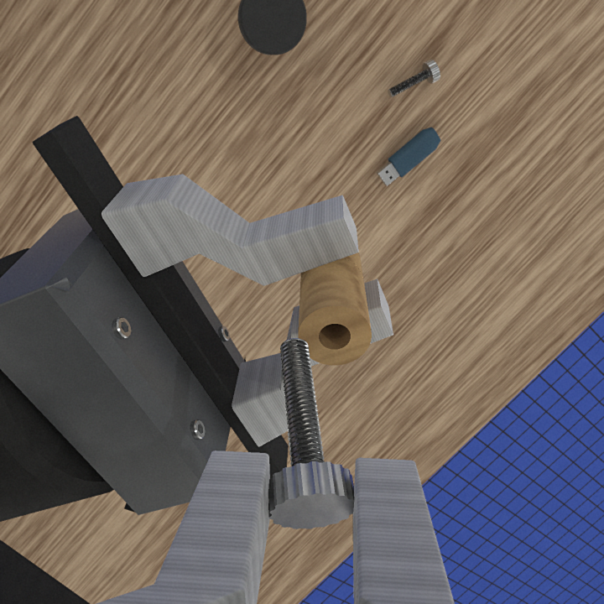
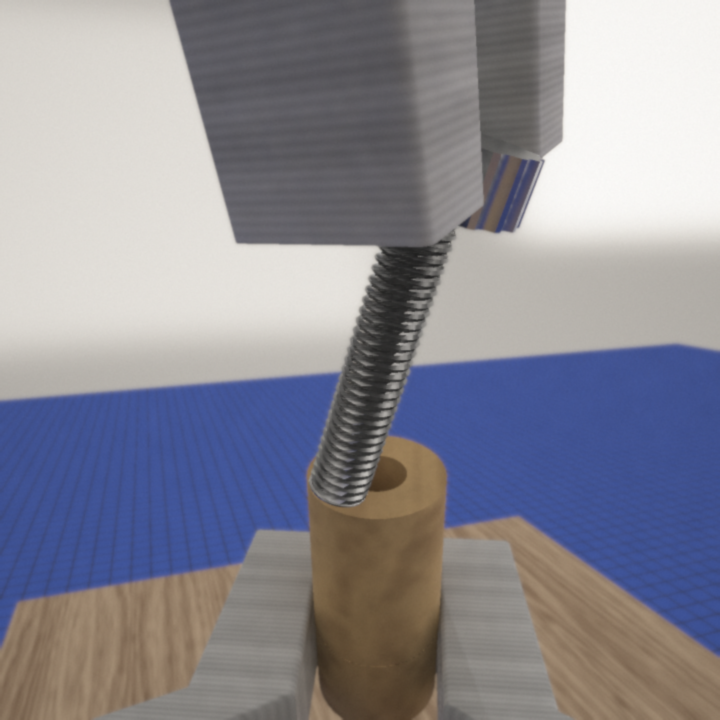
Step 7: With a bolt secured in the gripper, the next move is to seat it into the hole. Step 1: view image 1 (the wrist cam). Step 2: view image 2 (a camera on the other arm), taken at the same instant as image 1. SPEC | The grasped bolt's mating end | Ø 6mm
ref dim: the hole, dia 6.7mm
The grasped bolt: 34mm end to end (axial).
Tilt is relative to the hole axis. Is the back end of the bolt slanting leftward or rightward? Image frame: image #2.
It slants rightward.

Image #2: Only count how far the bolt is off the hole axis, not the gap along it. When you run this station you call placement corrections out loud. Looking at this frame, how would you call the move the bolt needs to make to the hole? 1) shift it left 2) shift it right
2

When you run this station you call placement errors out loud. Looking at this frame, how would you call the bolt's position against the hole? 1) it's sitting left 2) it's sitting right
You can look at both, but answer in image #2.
1

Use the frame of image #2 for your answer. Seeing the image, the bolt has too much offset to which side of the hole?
The left

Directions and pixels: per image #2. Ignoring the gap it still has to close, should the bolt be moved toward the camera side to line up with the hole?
No
